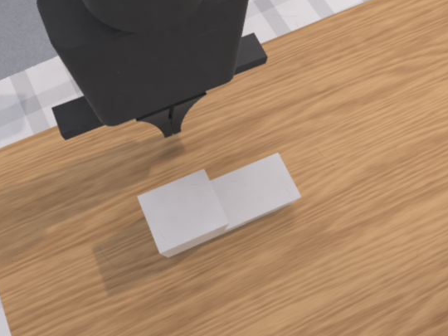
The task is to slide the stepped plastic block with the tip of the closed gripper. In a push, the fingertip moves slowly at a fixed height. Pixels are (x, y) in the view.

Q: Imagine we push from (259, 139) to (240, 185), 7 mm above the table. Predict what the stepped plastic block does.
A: It slides, and turns clockwise by about 15° (seen from above).
